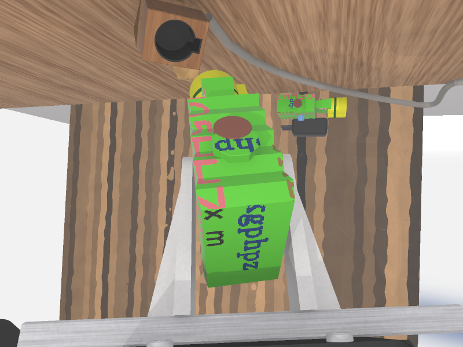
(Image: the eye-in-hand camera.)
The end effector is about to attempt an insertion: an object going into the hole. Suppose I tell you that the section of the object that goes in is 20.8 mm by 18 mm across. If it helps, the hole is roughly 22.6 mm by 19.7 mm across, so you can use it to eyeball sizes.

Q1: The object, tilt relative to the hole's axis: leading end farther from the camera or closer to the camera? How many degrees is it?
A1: 1° closer
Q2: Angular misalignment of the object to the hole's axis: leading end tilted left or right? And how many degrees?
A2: 8° right
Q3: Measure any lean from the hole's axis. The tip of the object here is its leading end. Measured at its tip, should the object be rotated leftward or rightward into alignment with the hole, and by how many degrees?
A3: Leftward, 8°
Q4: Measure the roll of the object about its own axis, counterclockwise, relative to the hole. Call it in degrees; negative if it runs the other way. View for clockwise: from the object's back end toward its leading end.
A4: 16
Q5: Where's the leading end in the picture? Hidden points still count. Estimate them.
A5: x=213, y=91
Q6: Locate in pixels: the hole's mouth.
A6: x=175, y=41
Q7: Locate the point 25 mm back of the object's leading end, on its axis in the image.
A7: x=221, y=130
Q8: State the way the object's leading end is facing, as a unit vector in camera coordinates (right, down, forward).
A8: [-0.14, -0.69, 0.71]
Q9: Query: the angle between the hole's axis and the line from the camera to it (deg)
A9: 19
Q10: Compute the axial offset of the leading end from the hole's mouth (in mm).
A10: 59.9
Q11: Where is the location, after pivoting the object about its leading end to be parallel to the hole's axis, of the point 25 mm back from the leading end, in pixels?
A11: x=230, y=125
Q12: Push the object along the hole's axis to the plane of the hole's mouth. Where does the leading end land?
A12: x=187, y=39
